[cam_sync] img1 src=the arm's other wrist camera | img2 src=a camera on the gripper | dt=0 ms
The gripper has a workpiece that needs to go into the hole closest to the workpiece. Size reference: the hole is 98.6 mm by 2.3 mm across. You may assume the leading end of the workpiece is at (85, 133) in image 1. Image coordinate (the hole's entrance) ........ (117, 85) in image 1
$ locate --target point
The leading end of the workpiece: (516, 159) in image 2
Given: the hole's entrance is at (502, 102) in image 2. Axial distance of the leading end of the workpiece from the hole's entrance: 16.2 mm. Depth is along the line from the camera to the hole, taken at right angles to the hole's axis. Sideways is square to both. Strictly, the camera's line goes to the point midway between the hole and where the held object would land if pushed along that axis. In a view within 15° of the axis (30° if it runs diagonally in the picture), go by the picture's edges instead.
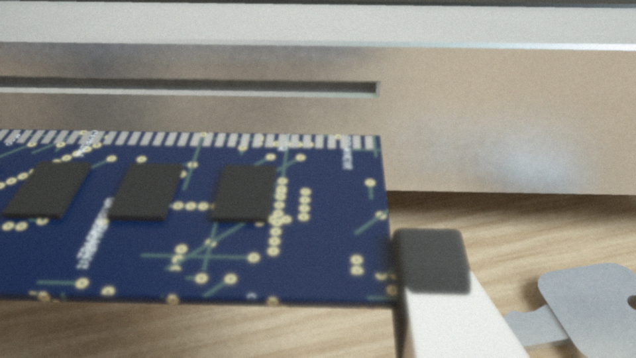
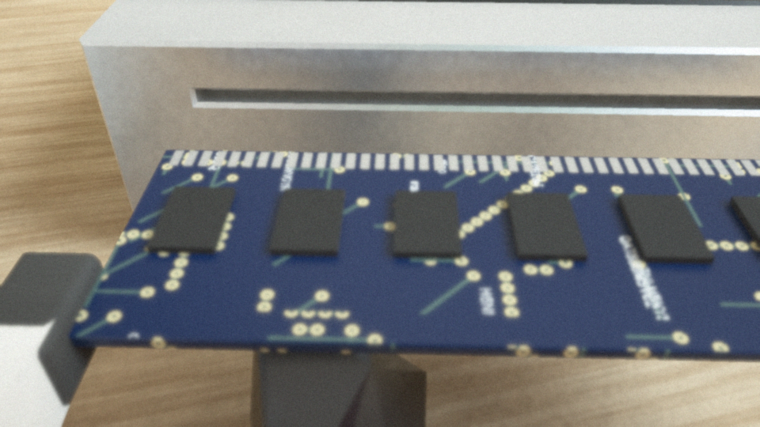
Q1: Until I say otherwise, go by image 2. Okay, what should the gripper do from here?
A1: It's lined up and straight, so guide it straight in.
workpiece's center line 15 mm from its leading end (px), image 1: (47, 192)
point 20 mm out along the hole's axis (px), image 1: (76, 147)
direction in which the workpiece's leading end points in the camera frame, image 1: [0.03, -0.63, 0.78]
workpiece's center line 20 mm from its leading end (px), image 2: (539, 257)
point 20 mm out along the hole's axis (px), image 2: (520, 175)
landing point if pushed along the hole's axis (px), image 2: (502, 102)
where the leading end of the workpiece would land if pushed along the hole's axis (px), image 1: (117, 85)
